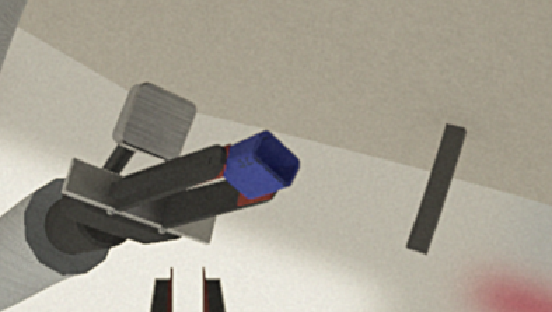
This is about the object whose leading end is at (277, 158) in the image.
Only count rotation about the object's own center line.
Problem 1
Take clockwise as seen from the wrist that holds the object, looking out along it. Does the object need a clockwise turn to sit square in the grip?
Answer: Yes
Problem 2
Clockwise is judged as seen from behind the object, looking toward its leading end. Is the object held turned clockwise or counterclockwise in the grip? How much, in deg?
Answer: 18° counterclockwise
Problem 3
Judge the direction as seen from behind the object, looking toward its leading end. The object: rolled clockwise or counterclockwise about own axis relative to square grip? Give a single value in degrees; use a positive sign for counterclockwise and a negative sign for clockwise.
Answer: 18
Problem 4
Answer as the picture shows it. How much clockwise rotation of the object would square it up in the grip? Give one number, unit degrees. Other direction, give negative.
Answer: -18
